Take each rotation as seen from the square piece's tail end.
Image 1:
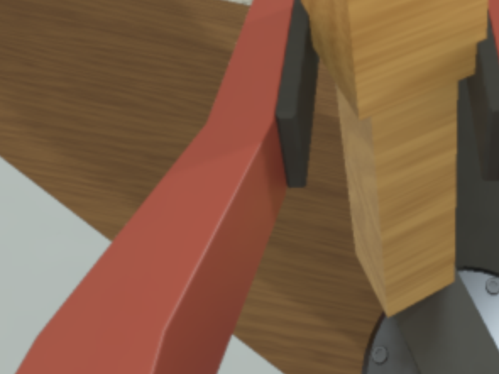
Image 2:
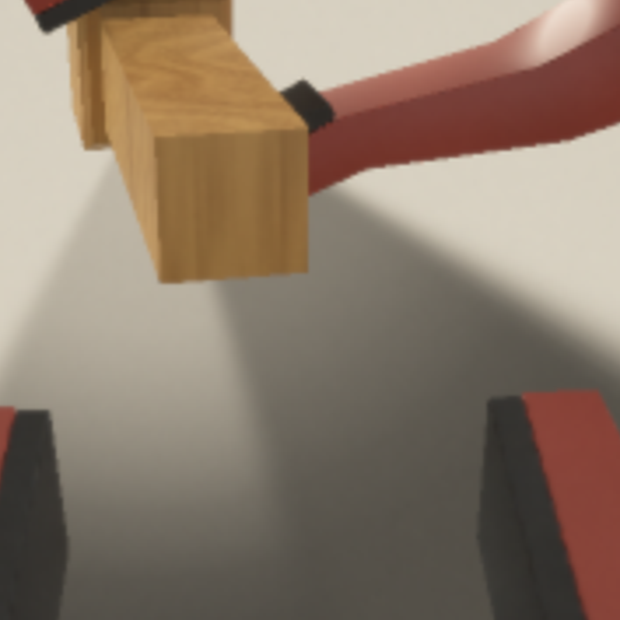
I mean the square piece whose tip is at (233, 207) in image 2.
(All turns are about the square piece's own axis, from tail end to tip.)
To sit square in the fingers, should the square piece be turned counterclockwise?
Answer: no

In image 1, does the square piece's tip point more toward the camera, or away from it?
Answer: away

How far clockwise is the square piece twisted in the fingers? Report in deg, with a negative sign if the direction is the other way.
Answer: -26

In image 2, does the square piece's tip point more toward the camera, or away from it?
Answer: toward
